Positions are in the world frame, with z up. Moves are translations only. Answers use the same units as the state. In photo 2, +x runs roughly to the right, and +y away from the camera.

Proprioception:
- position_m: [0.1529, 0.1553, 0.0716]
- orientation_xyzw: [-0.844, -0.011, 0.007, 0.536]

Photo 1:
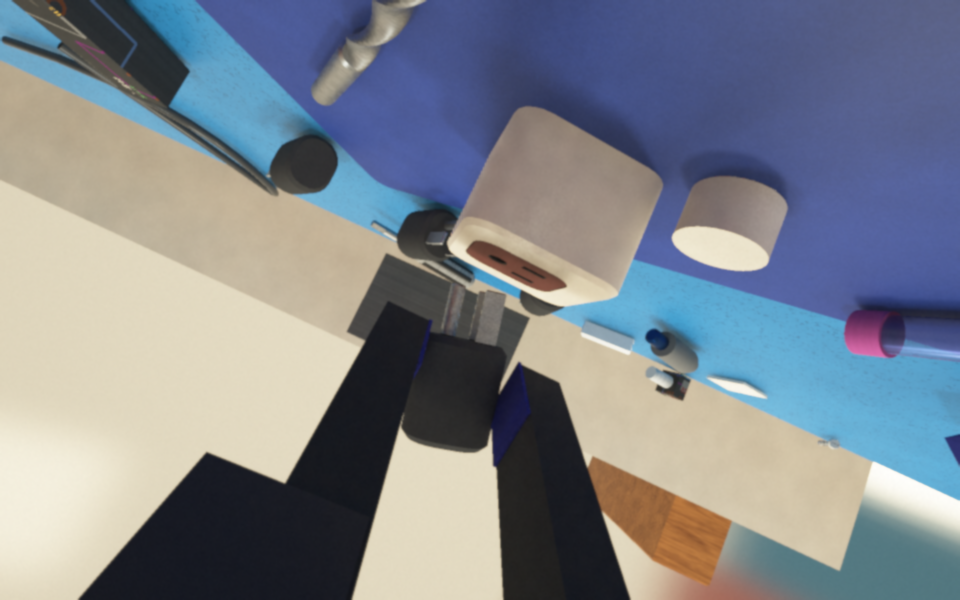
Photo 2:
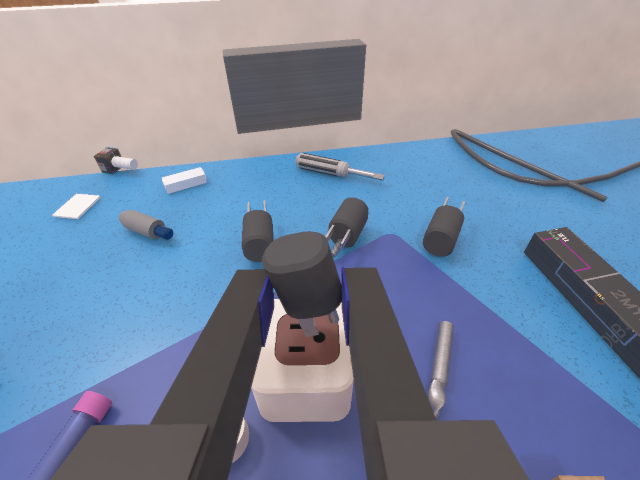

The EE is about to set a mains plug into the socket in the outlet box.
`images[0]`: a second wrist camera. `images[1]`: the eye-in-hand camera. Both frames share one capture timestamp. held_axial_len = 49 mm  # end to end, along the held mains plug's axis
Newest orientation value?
[-0.844, -0.011, 0.007, 0.536]
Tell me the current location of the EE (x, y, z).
[0.1529, 0.1553, 0.0716]
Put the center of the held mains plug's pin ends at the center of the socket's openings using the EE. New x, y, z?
[0.1452, 0.1537, 0.0605]
